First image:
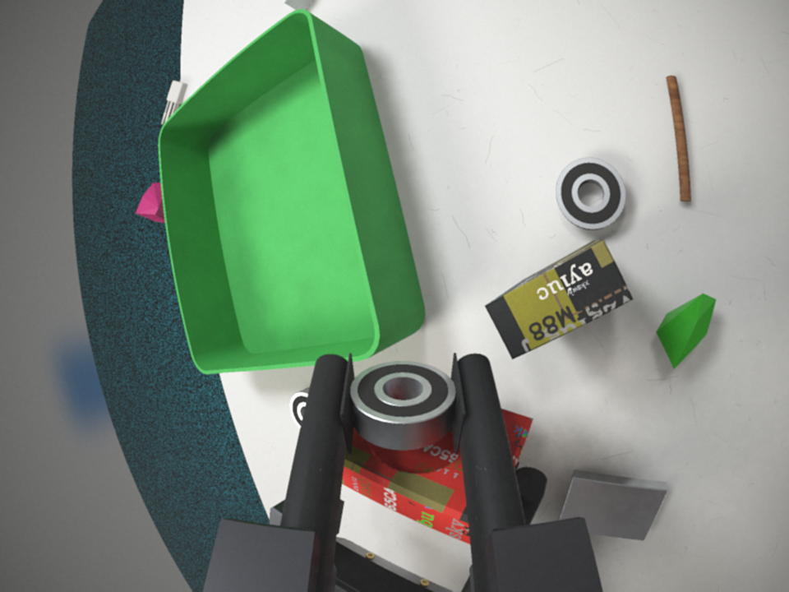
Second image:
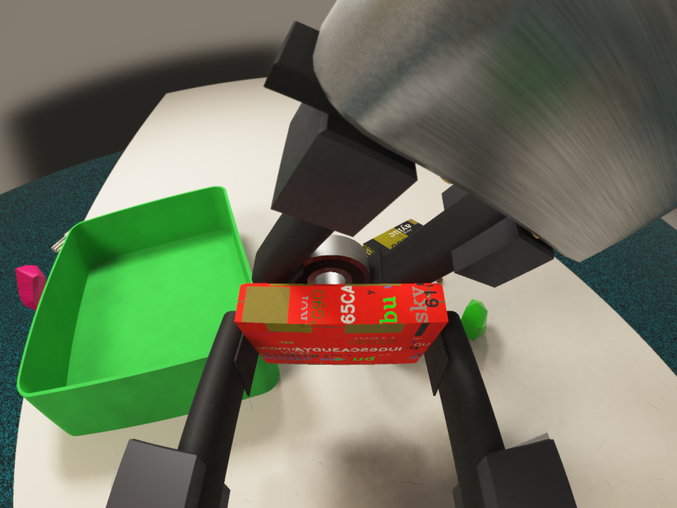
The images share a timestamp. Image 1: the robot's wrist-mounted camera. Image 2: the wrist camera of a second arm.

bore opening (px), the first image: x=417, y=432
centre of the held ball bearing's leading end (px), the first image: x=402, y=414
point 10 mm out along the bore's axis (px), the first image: x=418, y=413
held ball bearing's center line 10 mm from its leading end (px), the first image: x=402, y=390
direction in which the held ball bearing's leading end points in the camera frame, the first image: [0.00, 0.93, 0.37]
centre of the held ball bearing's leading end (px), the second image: x=329, y=281
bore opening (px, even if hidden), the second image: x=338, y=311
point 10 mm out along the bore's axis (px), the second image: x=338, y=289
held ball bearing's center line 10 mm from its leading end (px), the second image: x=328, y=263
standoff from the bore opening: 11.6 mm
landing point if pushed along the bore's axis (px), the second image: x=329, y=306
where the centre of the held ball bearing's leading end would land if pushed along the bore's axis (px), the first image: x=402, y=436

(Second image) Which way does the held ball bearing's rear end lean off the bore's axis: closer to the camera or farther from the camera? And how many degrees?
7° farther

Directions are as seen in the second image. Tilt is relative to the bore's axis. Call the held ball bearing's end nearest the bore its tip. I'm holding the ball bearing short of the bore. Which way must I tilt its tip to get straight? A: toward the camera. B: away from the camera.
B

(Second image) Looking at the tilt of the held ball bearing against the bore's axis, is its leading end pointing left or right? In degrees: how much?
3° right

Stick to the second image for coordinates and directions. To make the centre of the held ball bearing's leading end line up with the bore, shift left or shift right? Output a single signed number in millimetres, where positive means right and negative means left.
3.9

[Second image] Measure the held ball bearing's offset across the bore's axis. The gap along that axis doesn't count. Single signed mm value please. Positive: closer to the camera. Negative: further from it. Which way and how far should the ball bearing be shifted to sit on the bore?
-4.2

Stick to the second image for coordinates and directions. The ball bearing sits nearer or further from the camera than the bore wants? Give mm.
Nearer, 4.2 mm.

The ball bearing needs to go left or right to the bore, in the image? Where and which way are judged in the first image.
Right

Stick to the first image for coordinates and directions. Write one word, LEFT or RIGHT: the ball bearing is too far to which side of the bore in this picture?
LEFT
